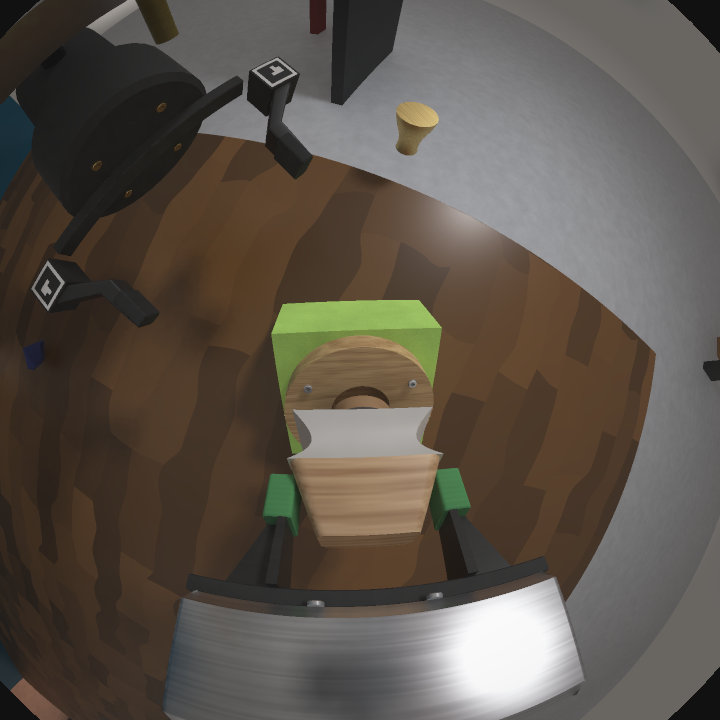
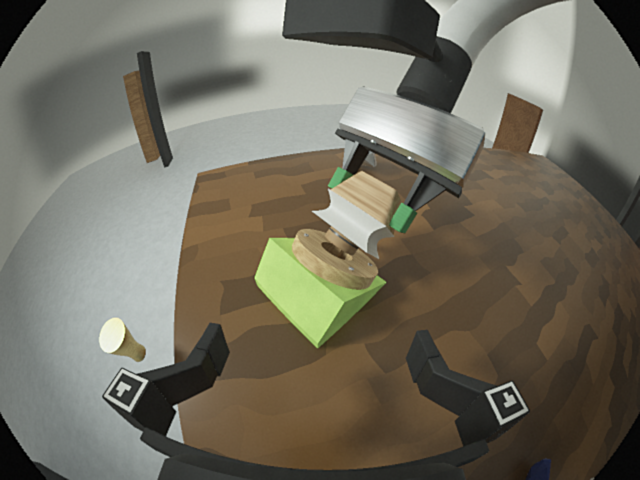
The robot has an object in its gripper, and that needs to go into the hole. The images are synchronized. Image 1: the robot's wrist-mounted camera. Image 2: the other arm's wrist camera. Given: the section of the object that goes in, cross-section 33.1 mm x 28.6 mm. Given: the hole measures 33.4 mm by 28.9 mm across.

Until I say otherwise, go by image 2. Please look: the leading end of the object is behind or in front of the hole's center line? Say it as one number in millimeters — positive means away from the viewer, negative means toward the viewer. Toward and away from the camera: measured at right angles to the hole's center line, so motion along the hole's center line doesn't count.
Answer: -2.2

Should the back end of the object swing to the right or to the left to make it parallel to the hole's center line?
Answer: Left

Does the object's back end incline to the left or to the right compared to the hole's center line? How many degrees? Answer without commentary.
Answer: Right, 8°

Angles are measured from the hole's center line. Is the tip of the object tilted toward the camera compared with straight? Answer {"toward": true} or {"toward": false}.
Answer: {"toward": true}

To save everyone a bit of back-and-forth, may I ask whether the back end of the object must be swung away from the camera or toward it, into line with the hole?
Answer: Toward
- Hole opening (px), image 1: (360, 409)
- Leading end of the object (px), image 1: (361, 413)
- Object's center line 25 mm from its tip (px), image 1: (363, 460)
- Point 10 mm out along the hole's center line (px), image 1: (363, 423)
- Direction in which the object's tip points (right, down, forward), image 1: [-0.03, -0.69, 0.72]
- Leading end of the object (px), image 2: (338, 245)
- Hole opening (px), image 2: (336, 250)
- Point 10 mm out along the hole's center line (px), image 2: (342, 240)
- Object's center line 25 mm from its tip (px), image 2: (356, 220)
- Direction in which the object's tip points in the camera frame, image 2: [-0.57, 0.81, 0.13]
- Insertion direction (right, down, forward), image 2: [-0.42, 0.86, 0.30]
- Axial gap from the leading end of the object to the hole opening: 5.3 mm
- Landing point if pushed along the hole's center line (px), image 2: (335, 251)
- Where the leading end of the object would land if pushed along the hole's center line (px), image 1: (359, 406)

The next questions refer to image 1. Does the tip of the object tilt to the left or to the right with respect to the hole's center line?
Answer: Right

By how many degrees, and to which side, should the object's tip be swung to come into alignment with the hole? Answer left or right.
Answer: 5 degrees, left

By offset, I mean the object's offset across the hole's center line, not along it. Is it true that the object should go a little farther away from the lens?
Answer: Yes

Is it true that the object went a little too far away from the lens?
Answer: No
